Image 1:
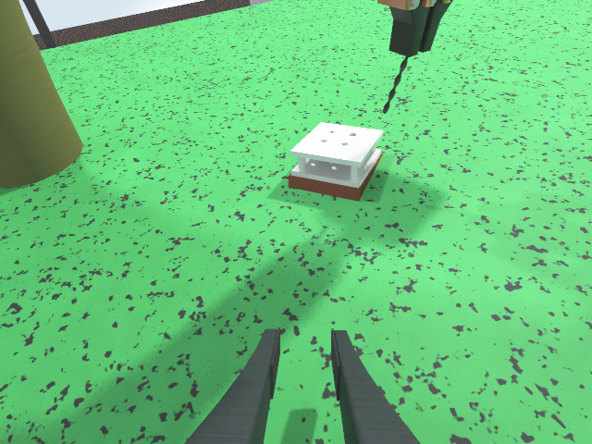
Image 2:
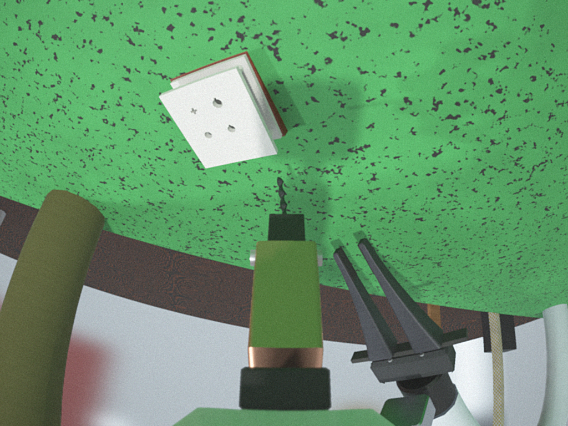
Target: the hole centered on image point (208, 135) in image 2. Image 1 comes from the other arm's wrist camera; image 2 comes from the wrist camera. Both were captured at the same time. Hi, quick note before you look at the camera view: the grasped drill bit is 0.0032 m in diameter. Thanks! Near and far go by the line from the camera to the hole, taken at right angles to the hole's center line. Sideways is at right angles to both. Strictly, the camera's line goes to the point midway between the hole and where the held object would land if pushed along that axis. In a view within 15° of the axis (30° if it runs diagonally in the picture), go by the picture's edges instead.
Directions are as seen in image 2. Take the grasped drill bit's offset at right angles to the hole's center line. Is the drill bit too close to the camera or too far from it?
Too close
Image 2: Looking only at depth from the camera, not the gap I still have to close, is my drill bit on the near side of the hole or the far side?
It's on the near side.
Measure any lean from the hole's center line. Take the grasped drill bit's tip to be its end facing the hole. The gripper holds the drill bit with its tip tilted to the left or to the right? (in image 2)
The tip is tilted to the left.
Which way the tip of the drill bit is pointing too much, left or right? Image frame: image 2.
It points too much to the left.
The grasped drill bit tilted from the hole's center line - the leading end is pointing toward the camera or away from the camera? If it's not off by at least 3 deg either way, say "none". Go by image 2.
Away
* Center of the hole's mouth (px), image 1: [323, 140]
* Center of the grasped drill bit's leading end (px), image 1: [384, 112]
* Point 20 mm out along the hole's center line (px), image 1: [324, 112]
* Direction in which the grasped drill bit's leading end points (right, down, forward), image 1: [-0.23, 0.74, 0.63]
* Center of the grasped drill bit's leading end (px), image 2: [279, 178]
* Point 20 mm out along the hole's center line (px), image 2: [195, 158]
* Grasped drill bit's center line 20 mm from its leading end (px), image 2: [284, 208]
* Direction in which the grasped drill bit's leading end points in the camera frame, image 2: [-0.10, -0.69, 0.72]
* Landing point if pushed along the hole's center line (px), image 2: [288, 140]
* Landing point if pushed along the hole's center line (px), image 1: [379, 159]
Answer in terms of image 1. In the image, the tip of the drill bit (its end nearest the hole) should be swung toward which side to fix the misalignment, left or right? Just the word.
right
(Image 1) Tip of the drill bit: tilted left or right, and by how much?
Left by 16°
